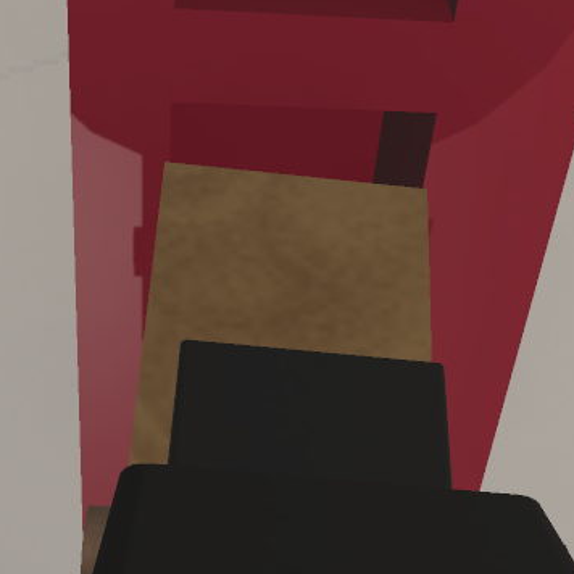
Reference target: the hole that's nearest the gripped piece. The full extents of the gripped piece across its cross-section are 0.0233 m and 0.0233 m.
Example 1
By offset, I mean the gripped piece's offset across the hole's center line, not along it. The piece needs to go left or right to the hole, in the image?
Right
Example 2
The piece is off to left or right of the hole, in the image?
Left
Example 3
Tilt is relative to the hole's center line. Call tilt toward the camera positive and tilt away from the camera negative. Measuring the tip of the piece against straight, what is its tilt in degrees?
+7°
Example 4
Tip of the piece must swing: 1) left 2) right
1
